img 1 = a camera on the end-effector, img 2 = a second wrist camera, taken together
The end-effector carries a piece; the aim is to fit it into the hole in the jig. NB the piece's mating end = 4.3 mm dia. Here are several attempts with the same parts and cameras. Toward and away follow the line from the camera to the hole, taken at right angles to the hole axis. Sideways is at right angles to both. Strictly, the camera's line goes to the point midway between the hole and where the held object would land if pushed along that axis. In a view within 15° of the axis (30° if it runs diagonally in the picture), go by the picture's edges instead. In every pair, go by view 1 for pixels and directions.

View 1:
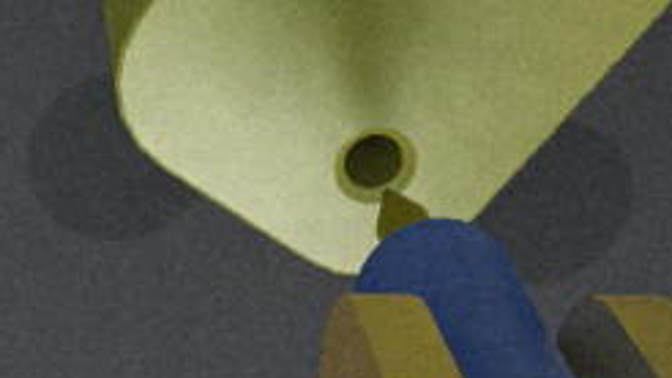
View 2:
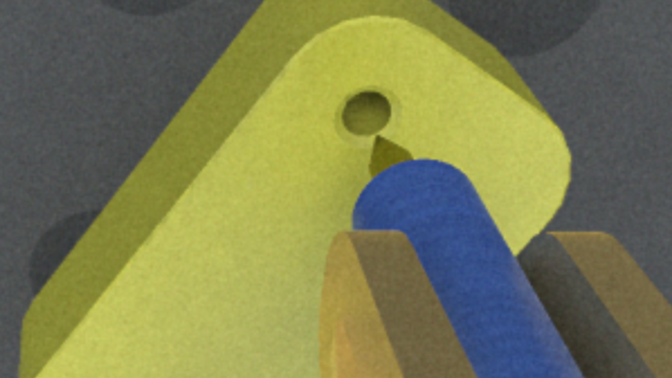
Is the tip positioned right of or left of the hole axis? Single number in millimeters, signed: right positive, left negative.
0

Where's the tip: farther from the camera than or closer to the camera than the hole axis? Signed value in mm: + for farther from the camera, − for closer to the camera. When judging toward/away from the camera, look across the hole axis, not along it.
0

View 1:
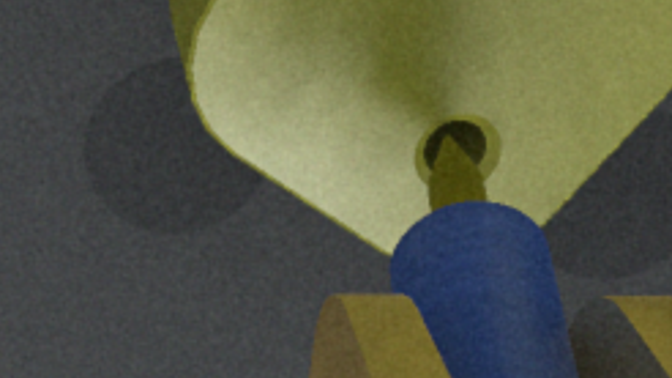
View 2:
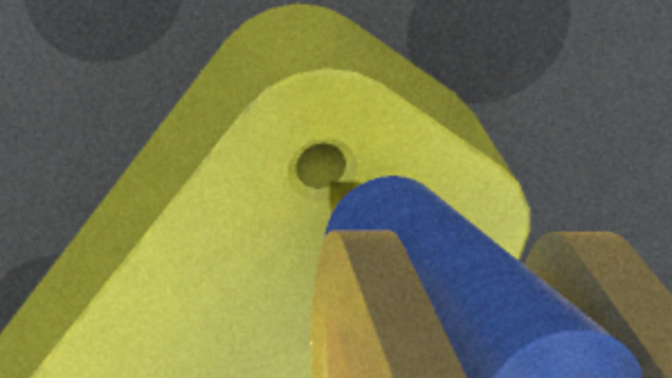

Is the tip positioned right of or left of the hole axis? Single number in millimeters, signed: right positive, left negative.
0

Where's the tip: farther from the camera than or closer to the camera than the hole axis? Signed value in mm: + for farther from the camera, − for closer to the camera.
-2

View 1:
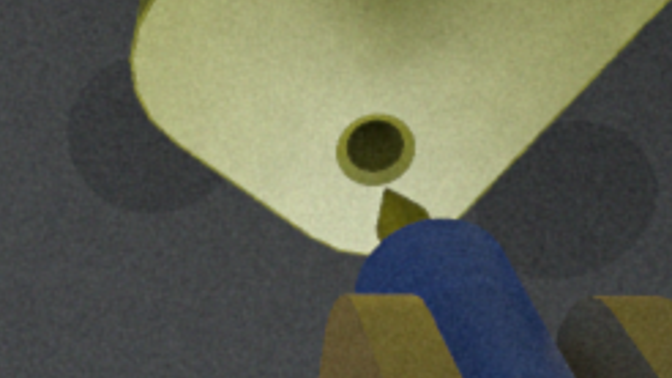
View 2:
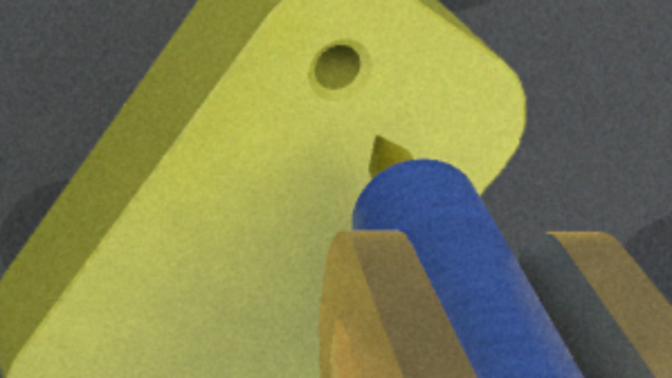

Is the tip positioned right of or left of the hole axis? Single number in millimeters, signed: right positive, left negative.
0

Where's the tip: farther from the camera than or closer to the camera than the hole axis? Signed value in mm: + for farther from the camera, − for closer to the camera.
-2

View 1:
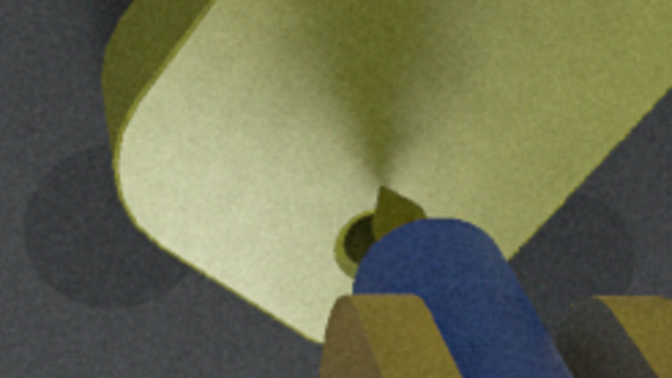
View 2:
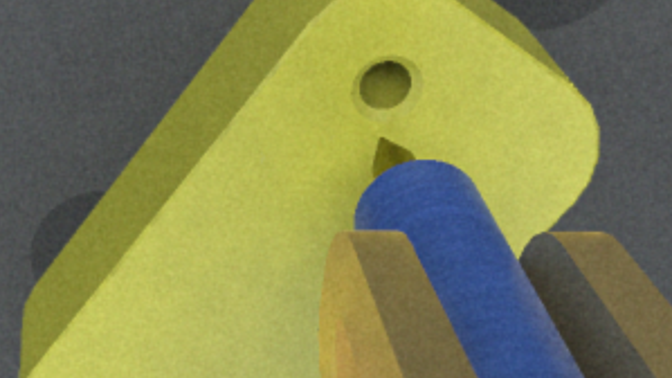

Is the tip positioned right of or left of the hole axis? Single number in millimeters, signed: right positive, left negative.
2

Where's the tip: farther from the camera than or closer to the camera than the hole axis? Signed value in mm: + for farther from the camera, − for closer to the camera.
-5

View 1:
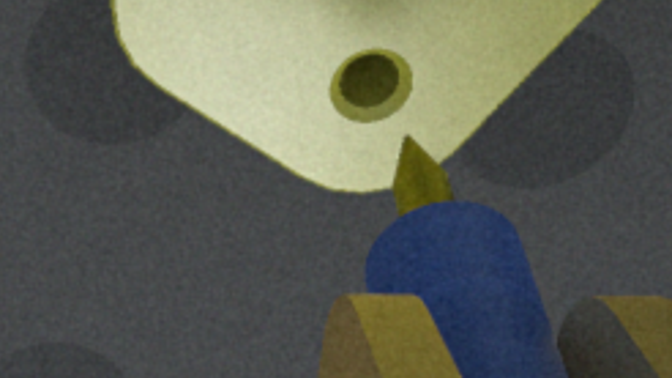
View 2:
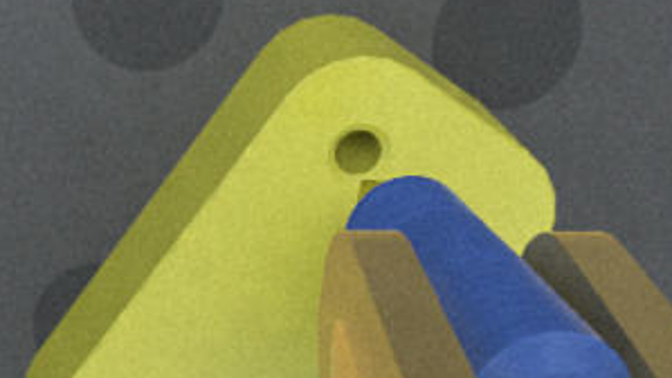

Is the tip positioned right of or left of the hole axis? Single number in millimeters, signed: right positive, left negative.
1

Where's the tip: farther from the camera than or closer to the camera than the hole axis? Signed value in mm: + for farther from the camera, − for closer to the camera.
1
